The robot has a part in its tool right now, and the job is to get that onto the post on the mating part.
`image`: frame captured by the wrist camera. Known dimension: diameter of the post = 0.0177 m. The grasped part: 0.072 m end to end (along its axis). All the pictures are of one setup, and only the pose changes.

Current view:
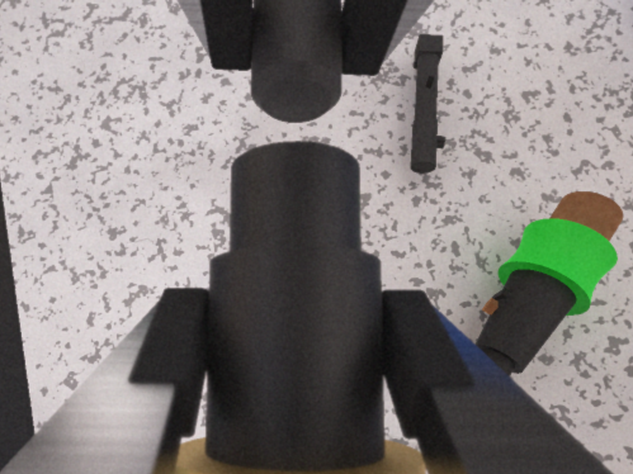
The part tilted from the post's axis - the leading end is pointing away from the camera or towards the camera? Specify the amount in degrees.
4 deg towards
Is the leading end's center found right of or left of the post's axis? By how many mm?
0.0 mm
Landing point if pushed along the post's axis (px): (295, 102)
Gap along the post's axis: 14.3 mm

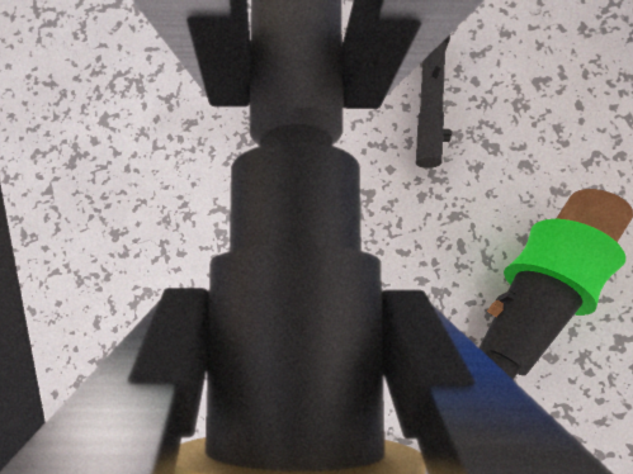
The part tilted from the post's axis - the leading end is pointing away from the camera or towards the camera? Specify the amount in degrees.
0 deg
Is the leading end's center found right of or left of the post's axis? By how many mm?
0.2 mm left
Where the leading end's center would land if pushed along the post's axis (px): (295, 142)
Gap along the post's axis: 5.5 mm

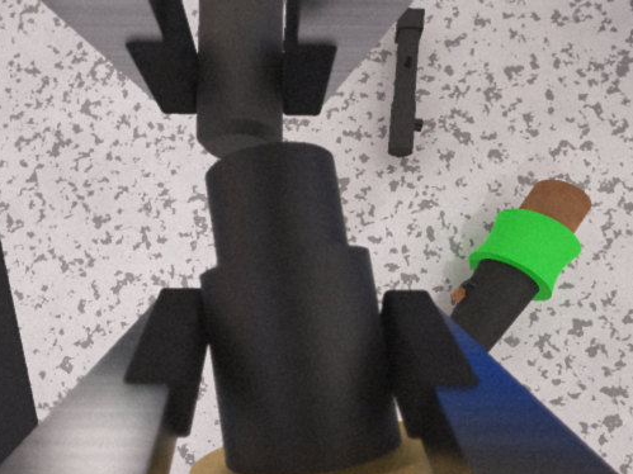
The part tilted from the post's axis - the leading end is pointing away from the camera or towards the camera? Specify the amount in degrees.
1 deg away
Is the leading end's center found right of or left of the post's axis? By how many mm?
5.9 mm right
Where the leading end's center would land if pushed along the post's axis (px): (269, 129)
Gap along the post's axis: 7.9 mm

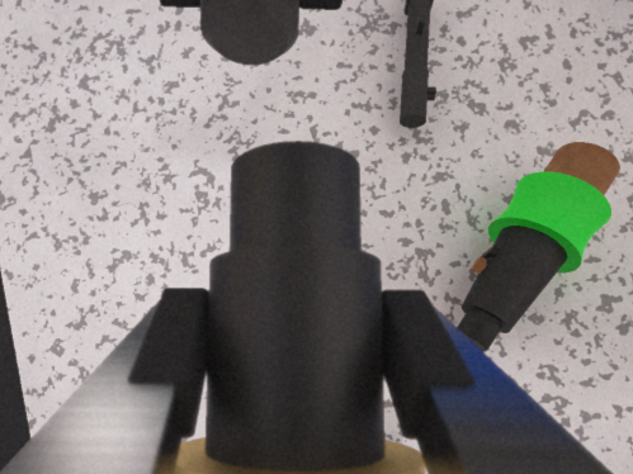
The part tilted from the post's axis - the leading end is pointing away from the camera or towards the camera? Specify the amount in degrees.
0 deg
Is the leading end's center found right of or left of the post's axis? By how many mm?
8.5 mm right
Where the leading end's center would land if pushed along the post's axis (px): (295, 63)
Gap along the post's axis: 21.7 mm

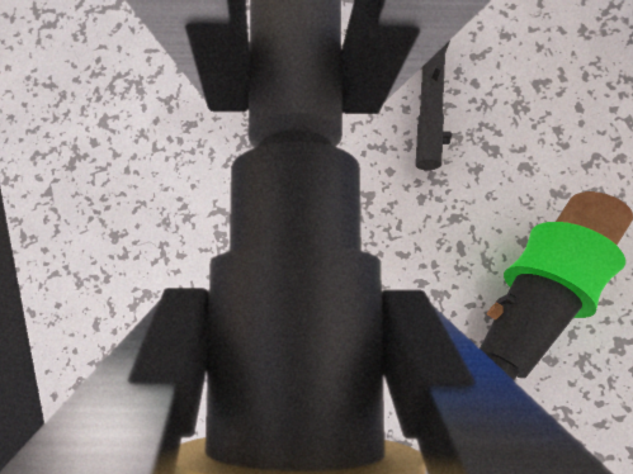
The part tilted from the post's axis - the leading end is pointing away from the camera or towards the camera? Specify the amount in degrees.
0 deg
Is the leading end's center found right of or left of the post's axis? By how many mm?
0.0 mm
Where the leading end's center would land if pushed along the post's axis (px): (295, 148)
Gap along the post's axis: 4.5 mm

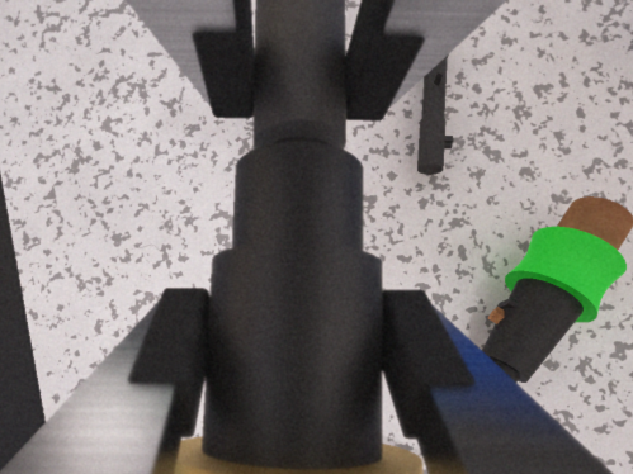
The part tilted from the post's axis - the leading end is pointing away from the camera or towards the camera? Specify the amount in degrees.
1 deg away
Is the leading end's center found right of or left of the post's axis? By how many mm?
0.0 mm
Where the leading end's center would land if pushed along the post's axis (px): (299, 154)
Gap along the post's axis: 3.5 mm

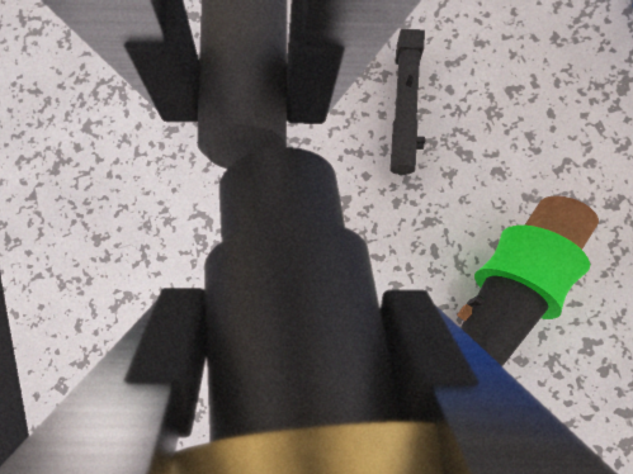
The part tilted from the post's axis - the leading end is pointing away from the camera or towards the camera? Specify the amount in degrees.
16 deg away
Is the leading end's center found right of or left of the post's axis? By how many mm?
7.2 mm right
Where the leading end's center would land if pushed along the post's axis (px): (277, 163)
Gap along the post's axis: 5.1 mm
